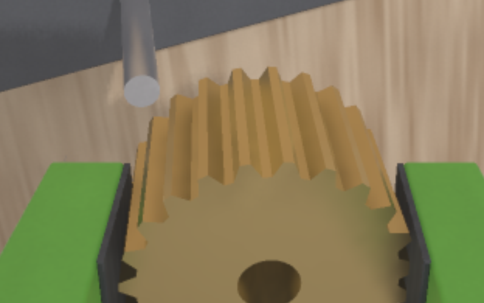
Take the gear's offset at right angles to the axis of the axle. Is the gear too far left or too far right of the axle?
right
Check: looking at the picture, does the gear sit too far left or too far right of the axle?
Too far right
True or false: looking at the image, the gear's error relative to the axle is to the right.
True
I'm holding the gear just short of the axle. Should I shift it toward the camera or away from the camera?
I should shift it away from the camera.
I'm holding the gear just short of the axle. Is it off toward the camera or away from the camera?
It's off toward the camera.
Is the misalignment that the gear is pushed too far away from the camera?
No
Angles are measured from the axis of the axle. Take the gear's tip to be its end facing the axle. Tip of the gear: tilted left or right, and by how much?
Right by 7°
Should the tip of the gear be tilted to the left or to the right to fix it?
The tip should be tilted to the left.
